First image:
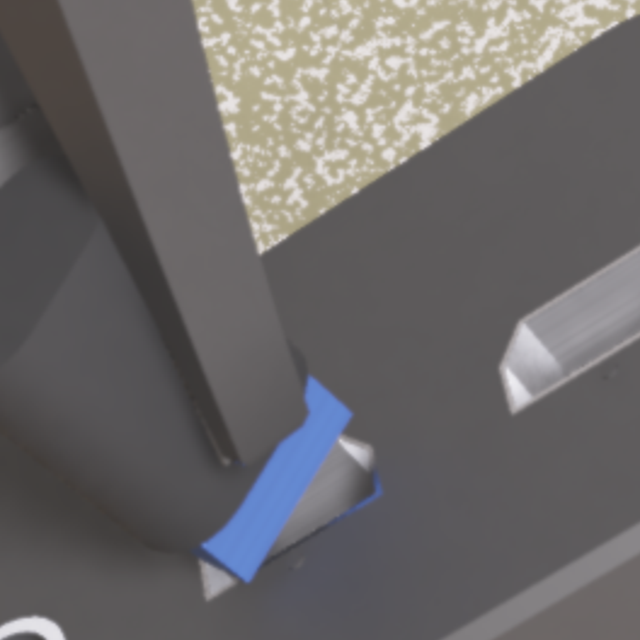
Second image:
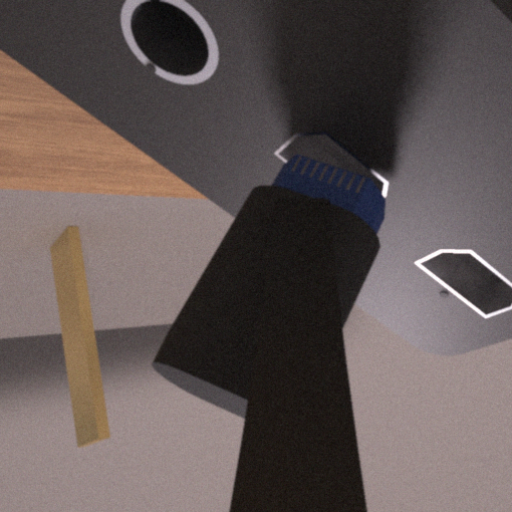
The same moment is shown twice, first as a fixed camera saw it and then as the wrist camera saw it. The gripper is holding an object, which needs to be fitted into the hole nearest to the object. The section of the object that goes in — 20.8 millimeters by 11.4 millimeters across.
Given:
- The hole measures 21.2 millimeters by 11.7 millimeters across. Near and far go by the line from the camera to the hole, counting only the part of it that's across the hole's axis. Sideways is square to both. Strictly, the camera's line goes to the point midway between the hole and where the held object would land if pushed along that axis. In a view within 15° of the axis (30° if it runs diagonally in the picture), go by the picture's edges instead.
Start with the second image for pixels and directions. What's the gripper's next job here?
Tilt the object's rear end 4° right and 11° to the near side, pivoting on its tip. Roll it 37° clockwise, as seen from its rear end. Move the object 0.9 mm to the far side. Then slide it straight in.
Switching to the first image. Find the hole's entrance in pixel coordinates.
(286,509)
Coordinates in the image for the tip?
(265,483)
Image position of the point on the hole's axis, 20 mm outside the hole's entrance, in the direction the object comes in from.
(174,393)
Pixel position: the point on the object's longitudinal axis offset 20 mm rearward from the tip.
(157,393)
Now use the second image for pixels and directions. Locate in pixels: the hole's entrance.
(337,173)
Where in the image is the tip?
(334,183)
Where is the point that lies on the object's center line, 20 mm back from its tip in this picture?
(288,270)
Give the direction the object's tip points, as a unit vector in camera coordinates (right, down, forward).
[0.42, -0.82, 0.40]
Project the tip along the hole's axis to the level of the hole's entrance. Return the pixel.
(339,170)
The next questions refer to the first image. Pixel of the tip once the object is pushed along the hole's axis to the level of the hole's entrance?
(284,503)
